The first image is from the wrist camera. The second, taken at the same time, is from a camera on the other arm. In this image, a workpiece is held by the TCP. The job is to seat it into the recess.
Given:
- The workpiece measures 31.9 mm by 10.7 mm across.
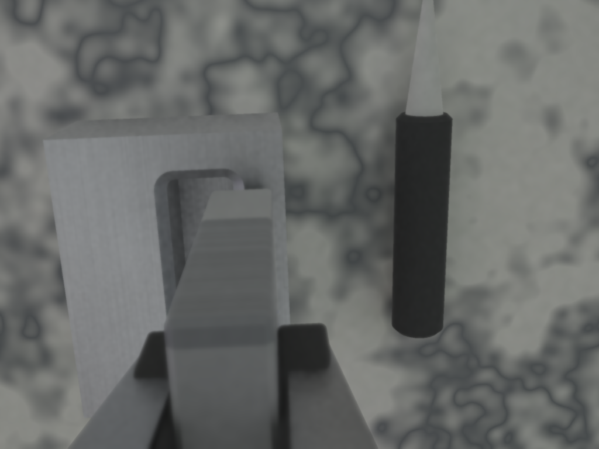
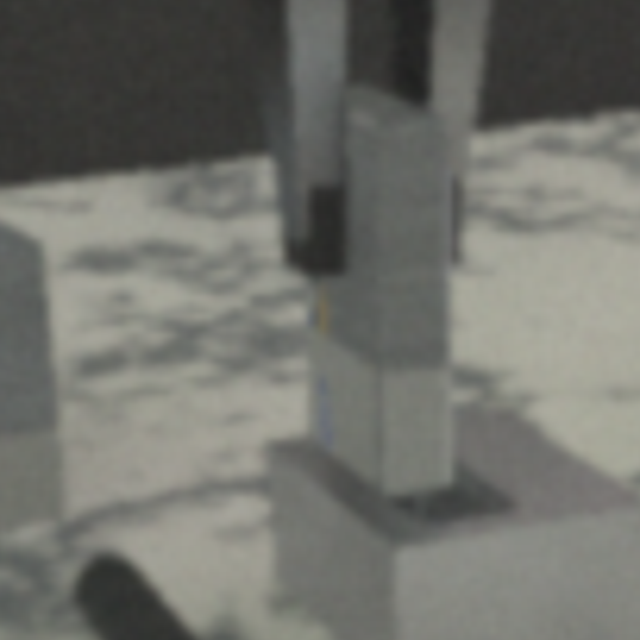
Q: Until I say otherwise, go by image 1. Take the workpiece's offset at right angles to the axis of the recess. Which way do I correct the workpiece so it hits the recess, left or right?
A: left
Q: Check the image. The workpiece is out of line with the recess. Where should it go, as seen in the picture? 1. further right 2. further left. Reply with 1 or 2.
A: 2
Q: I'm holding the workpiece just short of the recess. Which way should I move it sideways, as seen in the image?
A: Left.
